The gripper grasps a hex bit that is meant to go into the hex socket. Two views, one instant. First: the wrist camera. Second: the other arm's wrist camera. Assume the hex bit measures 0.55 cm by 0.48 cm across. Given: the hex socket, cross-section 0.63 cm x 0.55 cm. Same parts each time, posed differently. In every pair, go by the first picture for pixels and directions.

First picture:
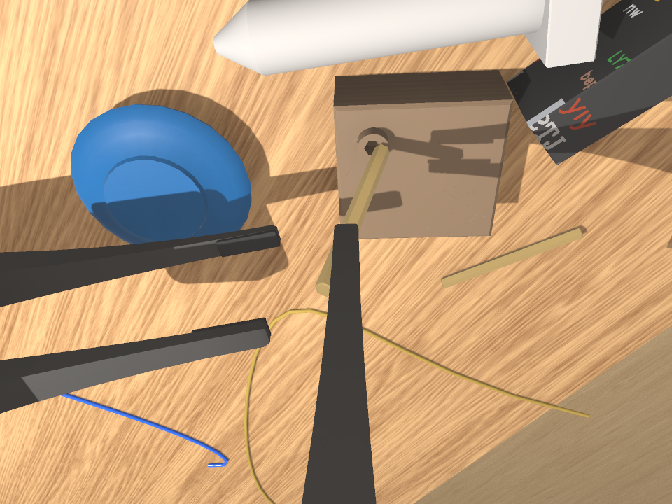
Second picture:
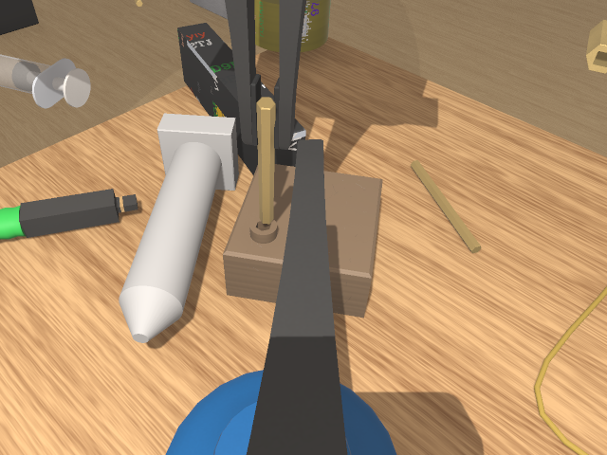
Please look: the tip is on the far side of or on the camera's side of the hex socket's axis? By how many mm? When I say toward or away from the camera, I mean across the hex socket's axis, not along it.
Far side, 0.7 mm

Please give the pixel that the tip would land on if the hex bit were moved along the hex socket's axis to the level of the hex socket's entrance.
[382, 149]

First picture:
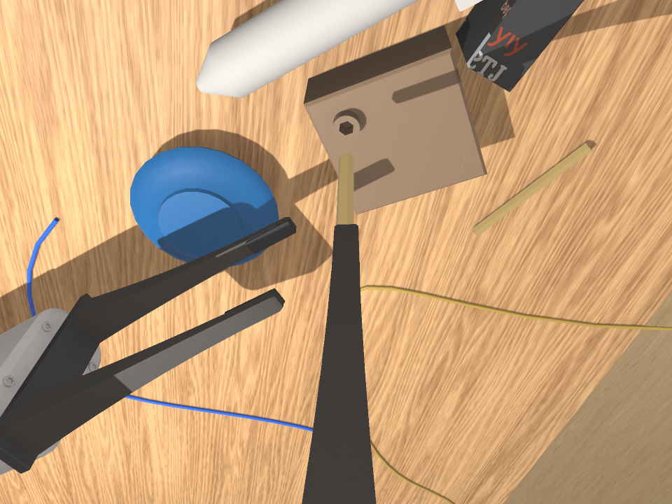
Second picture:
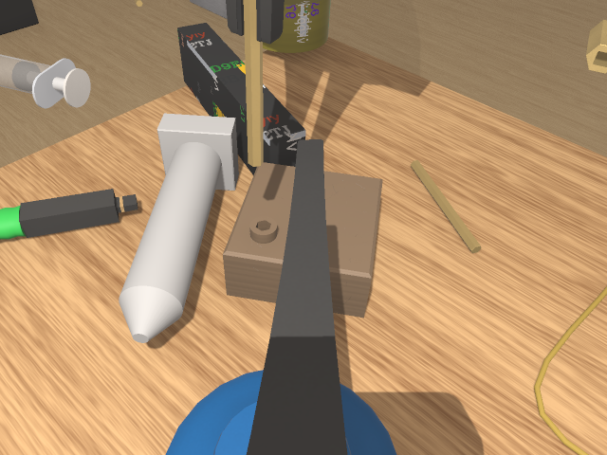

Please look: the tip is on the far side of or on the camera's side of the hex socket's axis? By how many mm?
Camera's side, 3.5 mm

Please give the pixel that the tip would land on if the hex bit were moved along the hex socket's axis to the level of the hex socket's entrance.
[348, 120]

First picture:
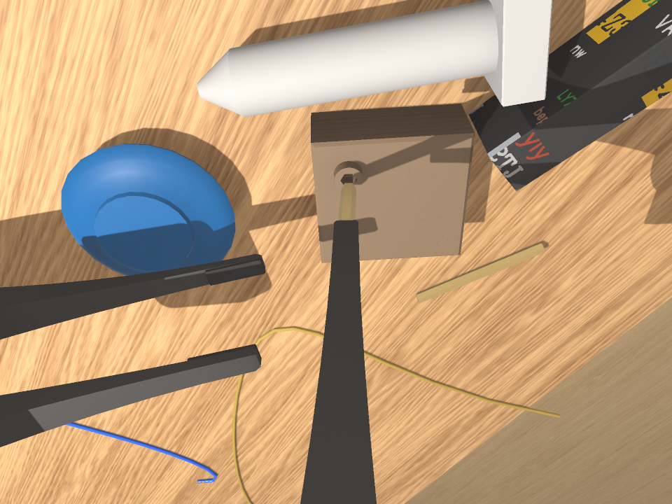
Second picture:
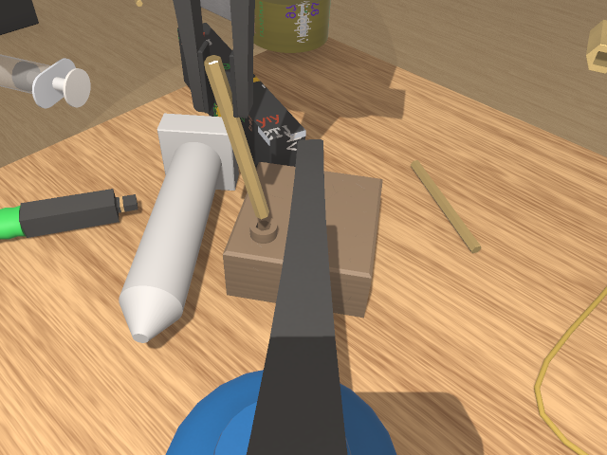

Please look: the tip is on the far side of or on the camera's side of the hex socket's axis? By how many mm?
Camera's side, 0.1 mm

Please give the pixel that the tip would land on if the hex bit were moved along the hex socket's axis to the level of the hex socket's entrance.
[348, 180]
